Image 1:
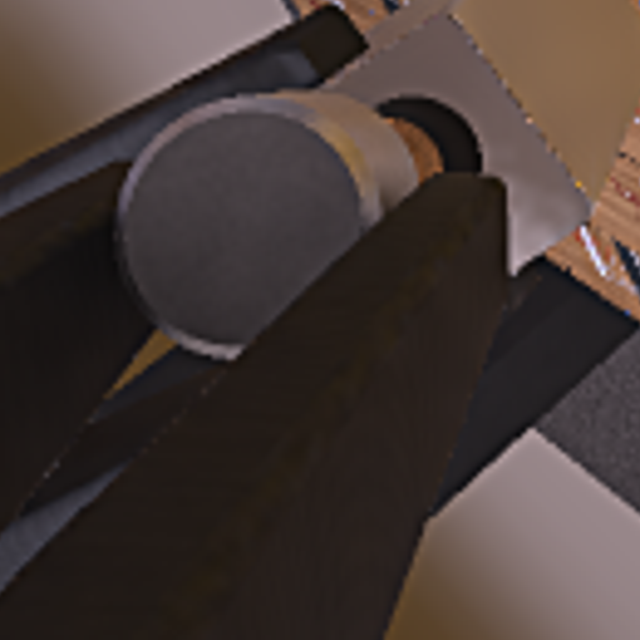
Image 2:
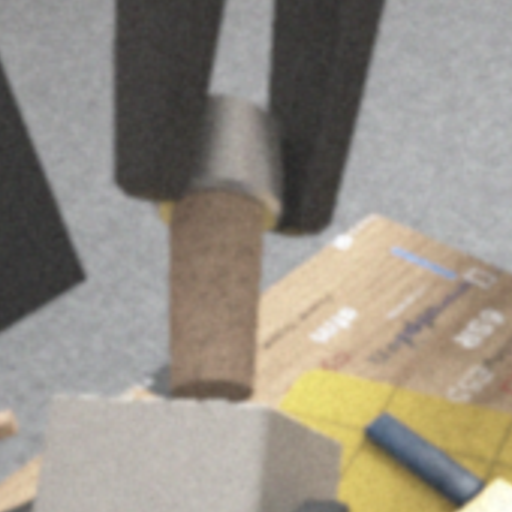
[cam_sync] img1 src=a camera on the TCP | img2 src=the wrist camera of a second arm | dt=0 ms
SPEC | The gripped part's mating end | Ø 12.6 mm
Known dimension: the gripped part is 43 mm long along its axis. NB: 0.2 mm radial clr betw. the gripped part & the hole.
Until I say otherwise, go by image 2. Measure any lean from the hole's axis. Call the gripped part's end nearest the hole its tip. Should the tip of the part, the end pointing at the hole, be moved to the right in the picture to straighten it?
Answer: No
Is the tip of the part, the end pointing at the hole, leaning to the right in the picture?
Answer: Yes
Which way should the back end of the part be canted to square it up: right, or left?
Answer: It should be canted right.
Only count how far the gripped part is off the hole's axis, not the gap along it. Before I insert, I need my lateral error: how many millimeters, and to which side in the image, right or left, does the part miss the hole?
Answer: 1 mm, left
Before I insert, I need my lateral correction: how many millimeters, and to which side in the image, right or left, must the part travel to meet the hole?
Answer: 1 mm, right
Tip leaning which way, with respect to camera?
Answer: Toward the camera.
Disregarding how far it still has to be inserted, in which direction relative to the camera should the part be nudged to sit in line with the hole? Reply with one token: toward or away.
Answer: away
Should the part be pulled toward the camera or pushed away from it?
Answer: pushed
